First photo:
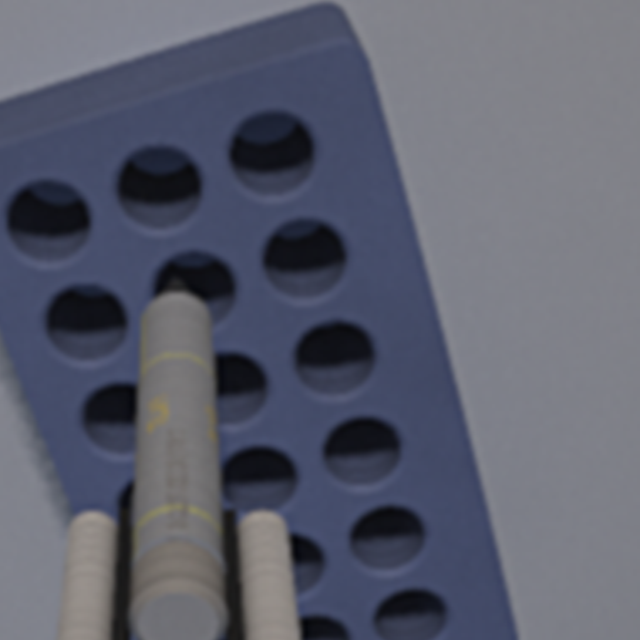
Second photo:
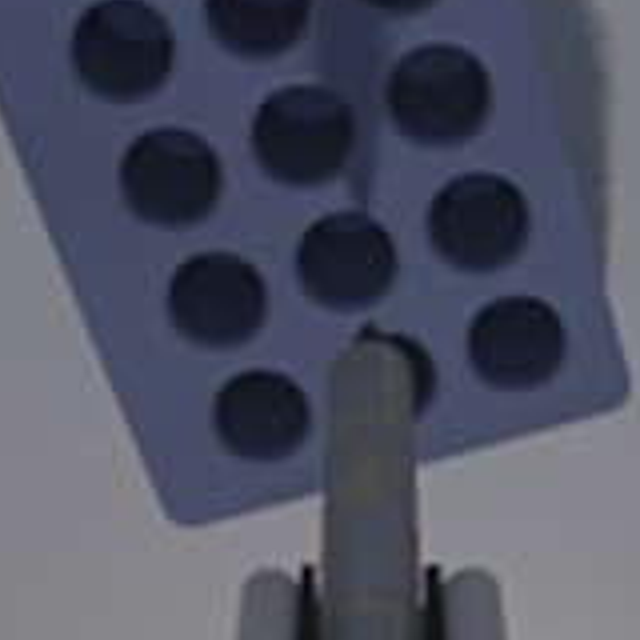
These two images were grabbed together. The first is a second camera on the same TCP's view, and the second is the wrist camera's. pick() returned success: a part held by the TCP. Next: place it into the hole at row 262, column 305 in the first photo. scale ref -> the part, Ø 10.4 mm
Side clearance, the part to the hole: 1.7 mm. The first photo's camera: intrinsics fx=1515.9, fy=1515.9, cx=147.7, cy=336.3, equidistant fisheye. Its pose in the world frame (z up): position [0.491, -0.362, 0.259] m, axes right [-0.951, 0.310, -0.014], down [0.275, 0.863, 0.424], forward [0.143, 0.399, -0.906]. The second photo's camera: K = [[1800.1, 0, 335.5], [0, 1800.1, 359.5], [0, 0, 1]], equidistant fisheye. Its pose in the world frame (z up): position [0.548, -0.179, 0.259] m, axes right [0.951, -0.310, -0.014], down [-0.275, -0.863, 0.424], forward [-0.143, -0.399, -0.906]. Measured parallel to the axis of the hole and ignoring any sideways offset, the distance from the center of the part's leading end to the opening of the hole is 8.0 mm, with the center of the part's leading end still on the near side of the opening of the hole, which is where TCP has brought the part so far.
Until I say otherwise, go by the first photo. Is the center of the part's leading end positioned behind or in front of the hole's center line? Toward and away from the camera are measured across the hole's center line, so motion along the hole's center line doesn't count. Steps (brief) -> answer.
The first photo: leading end at (176, 280), hole at (305, 262)
The second photo: leading end at (369, 323), hole at (216, 299)
Let g be the gap along the axis, d the offset away from the first photo's camera, and s the offset to the right in the first photo
s ≈ -21.0 mm
In the first photo it looks -1.5 mm out along the axis: 0.39 g + 0.92 d + 0.1 s = -1.5
In the second photo it looks -0.6 mm out along the axis: 0.4 g - 0.87 d + 0.29 s = -0.6
Solving: g = 7.9 mm, d = -2.7 mm
Answer: In front
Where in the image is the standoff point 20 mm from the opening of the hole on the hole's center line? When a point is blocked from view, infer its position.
(316, 312)
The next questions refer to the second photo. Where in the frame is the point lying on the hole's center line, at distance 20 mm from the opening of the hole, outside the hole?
(204, 360)
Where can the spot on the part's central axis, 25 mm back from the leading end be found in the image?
(369, 406)
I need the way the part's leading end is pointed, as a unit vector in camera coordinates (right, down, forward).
[0.01, -0.42, 0.91]
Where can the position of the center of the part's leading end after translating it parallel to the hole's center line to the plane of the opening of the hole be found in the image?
(368, 300)
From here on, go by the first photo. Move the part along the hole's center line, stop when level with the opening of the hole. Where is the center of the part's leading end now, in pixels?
(176, 261)
